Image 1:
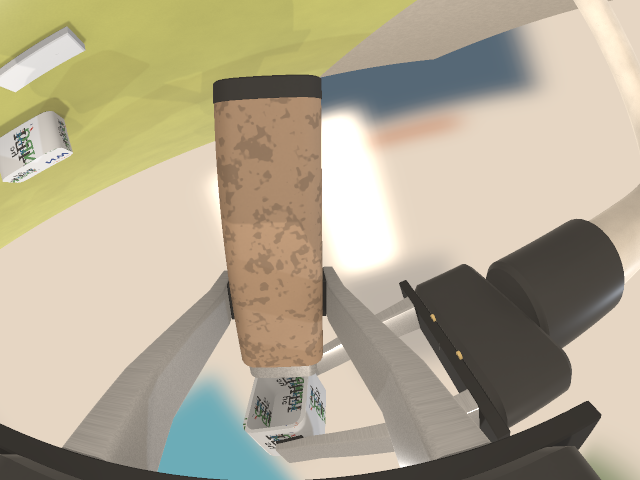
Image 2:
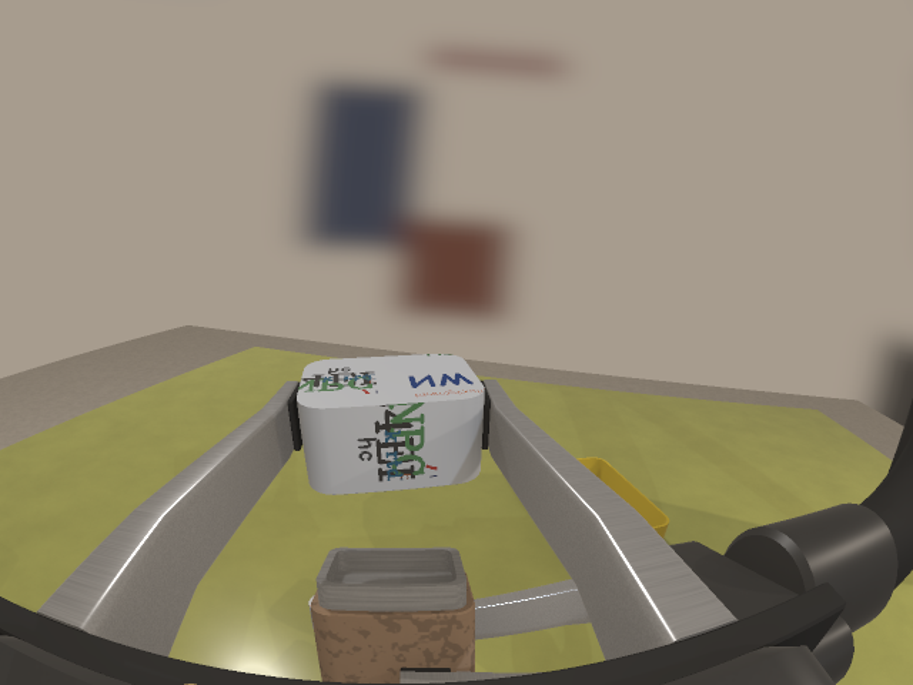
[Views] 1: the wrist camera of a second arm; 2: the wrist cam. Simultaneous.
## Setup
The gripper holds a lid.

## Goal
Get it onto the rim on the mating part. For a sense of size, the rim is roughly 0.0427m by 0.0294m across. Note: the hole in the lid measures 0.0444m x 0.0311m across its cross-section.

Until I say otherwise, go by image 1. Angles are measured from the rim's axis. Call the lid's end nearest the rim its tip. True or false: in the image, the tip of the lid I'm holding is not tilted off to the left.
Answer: False

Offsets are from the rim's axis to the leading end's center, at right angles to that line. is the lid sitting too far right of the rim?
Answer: no
